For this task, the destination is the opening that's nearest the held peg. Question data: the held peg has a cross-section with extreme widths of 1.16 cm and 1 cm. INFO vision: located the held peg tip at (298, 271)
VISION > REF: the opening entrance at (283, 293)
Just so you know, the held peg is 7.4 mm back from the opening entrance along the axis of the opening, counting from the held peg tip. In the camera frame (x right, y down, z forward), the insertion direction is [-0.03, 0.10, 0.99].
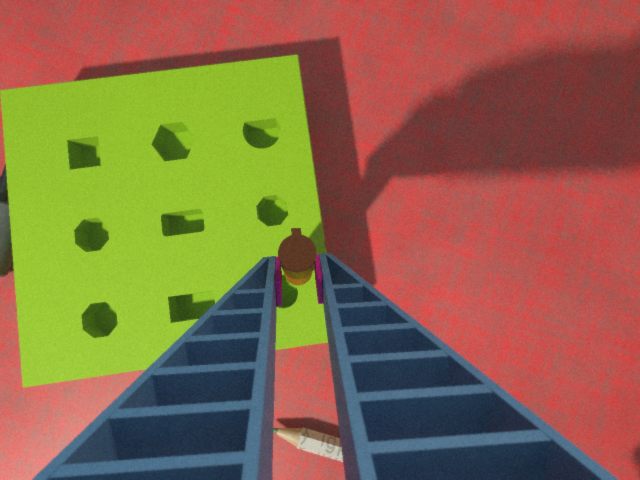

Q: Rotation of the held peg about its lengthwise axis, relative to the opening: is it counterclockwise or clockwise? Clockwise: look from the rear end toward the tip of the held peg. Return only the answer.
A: Clockwise

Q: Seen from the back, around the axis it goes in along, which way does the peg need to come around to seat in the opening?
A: Counterclockwise

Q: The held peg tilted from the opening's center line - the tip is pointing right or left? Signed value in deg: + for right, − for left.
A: -1

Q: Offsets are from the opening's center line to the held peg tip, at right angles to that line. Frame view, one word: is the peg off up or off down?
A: up

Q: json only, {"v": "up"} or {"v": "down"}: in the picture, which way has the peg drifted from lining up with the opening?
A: {"v": "up"}

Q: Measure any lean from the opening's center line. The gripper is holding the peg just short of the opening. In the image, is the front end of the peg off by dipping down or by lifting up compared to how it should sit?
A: down

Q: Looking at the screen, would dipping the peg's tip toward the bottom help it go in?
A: No

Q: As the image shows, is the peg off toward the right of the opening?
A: Yes

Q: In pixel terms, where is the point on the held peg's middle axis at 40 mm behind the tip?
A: (297, 256)

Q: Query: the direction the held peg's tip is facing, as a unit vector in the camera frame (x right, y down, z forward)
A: [-0.04, 0.17, 0.98]

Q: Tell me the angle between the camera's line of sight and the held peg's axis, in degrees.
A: 6 deg

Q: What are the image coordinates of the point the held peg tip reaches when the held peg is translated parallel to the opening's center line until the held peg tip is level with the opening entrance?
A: (298, 272)

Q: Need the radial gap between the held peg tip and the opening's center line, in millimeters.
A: 9.8 mm
